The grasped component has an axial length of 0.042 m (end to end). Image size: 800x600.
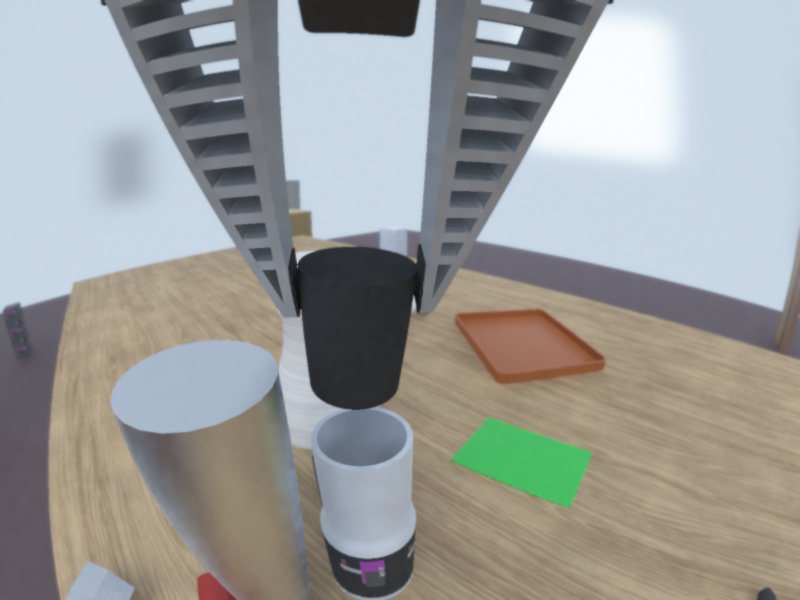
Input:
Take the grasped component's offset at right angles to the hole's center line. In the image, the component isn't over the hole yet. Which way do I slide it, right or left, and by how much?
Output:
Right, 1 mm

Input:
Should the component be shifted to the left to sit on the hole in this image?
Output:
No

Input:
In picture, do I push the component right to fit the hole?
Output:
Yes

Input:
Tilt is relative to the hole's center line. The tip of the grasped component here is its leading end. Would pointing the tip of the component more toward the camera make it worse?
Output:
No

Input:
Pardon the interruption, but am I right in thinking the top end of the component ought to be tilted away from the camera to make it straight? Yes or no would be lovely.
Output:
Yes

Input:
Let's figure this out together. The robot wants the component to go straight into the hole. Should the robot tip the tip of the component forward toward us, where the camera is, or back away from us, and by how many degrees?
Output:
Forward toward us, 5 degrees.

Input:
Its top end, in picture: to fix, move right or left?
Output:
left

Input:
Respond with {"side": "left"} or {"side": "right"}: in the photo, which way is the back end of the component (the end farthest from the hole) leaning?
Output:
{"side": "right"}
